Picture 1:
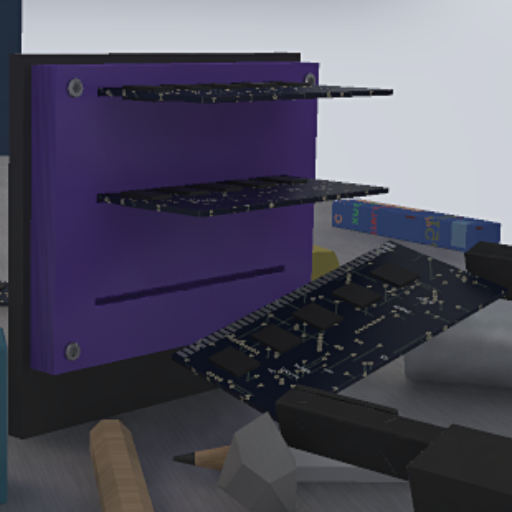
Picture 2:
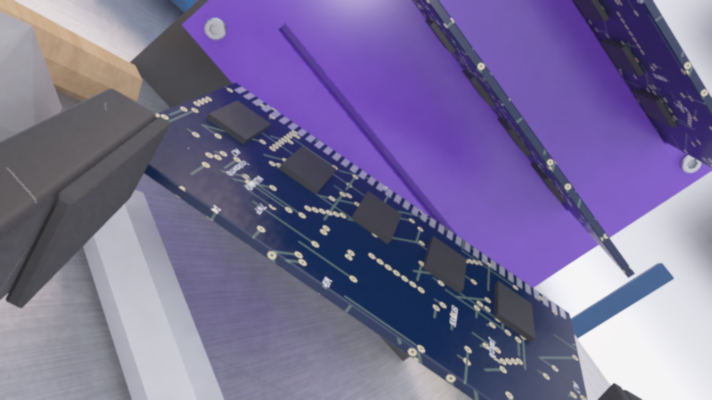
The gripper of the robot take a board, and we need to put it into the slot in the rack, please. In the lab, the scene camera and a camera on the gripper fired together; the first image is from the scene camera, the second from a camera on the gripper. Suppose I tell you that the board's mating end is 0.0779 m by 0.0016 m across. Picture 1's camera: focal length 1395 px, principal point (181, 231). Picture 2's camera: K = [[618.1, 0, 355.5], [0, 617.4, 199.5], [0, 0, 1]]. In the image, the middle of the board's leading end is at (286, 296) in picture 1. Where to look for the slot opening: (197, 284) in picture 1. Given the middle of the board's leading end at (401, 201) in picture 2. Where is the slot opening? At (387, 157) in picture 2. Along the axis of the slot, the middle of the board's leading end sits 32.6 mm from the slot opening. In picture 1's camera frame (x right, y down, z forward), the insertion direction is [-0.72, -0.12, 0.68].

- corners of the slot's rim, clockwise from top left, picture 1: (99, 298), (282, 265), (281, 272), (99, 305)
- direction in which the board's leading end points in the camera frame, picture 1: [-0.60, -0.29, 0.74]
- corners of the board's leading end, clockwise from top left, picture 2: (243, 87), (562, 307), (556, 313), (239, 94)
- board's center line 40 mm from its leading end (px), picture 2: (357, 300)
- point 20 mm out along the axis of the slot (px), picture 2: (391, 184)
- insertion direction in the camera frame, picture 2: [0.00, -0.35, 0.94]
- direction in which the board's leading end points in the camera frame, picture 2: [0.21, -0.33, 0.92]
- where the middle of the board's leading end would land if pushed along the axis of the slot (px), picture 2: (392, 153)
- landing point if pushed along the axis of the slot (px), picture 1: (197, 279)
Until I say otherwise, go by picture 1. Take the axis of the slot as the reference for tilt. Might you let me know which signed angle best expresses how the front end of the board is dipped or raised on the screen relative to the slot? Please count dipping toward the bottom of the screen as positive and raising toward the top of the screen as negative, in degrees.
-11°
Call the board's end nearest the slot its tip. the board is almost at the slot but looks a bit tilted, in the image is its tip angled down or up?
its tip is angled up.
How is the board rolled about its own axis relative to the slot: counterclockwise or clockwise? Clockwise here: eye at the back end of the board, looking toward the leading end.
counterclockwise
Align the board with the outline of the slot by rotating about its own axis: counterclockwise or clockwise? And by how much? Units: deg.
clockwise, 19°
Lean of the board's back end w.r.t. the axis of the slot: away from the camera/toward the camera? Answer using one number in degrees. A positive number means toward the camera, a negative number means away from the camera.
6
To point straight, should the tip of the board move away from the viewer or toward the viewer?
toward
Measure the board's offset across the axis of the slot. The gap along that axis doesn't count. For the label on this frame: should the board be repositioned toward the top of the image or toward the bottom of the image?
Bottom
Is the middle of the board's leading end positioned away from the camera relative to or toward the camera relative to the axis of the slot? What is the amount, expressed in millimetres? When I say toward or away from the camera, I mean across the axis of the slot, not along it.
toward, 0.4 mm
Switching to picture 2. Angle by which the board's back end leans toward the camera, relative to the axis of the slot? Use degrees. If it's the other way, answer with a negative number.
3
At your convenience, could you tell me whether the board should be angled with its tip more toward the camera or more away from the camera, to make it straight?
Toward
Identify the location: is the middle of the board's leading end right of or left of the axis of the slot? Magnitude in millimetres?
right, 1.3 mm
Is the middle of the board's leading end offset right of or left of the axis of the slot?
right
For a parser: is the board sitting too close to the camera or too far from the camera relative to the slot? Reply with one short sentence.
It is too close to the camera.
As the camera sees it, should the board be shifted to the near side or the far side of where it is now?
the far side
